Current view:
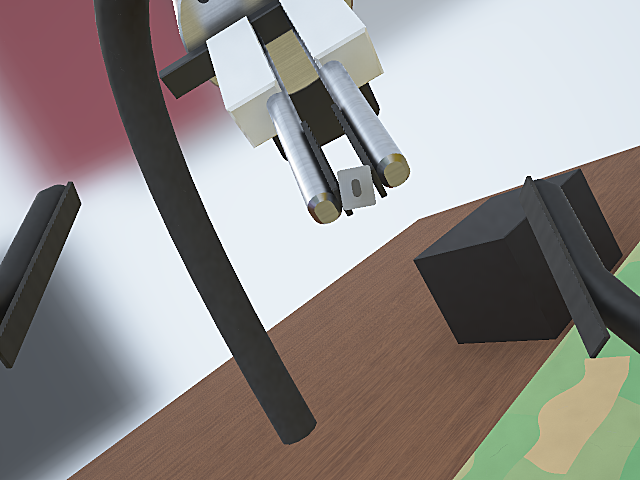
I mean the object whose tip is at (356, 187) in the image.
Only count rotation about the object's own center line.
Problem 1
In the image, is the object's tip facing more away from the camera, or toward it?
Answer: toward

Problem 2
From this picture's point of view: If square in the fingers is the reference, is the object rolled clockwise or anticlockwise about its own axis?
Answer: clockwise
